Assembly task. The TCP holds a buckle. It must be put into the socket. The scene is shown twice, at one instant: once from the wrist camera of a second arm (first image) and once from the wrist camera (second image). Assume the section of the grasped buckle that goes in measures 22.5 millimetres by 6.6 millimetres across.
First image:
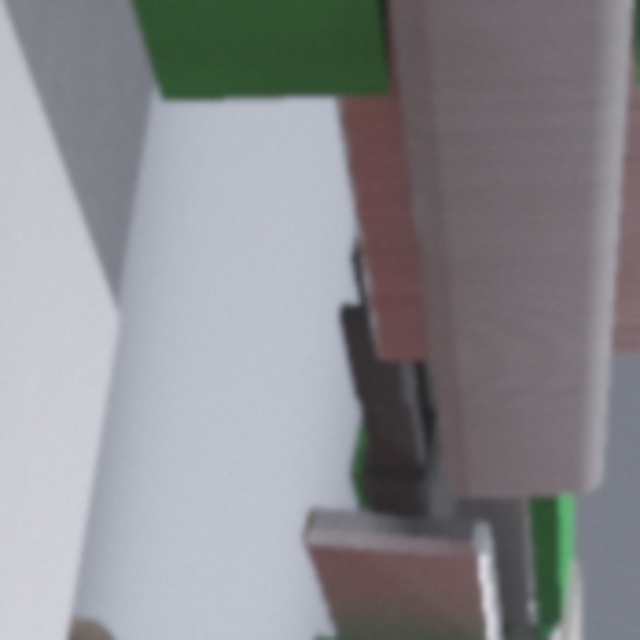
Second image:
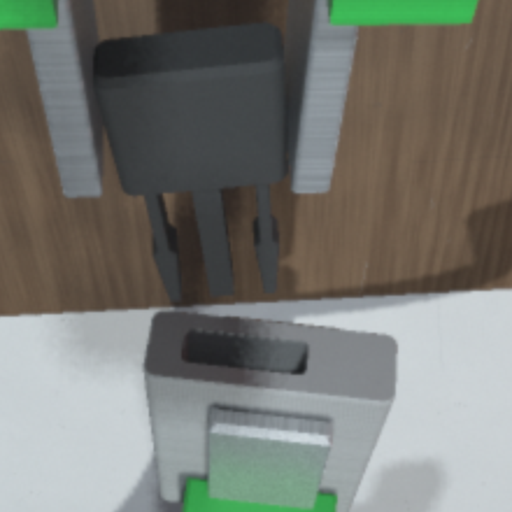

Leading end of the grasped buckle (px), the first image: [382, 241]
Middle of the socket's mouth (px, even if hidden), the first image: [514, 271]
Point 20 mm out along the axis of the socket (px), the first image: [518, 397]
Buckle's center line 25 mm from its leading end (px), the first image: [406, 376]
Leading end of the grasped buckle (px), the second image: [222, 283]
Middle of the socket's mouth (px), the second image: [245, 351]
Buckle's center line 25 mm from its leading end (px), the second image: [207, 190]
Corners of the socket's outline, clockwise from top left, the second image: [185, 327], [309, 341], [306, 375], [179, 361]
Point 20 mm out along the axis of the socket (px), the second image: [249, 286]
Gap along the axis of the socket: 1.3 mm
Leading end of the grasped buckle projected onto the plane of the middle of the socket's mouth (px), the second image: [222, 287]
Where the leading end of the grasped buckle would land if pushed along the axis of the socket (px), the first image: [381, 232]

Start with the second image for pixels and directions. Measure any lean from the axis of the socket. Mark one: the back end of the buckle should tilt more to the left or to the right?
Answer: right

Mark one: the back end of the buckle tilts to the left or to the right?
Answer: left

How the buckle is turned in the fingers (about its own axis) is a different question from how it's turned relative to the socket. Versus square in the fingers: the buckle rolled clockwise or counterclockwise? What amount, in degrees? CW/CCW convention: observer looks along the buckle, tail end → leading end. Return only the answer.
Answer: 0°

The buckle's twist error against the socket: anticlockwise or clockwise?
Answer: The twist error is anticlockwise.

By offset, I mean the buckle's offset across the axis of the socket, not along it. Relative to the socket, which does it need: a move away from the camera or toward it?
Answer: toward

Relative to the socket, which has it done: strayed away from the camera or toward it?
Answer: away

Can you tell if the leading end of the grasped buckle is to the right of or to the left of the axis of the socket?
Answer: Left
